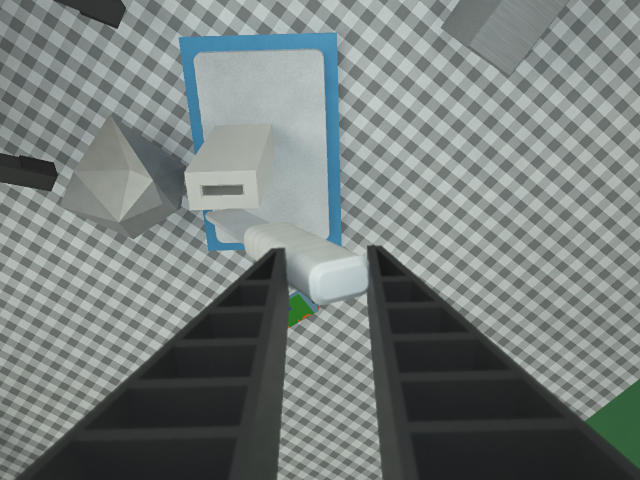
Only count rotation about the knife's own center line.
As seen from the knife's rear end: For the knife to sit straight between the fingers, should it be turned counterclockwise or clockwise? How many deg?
Clockwise, 3 degrees
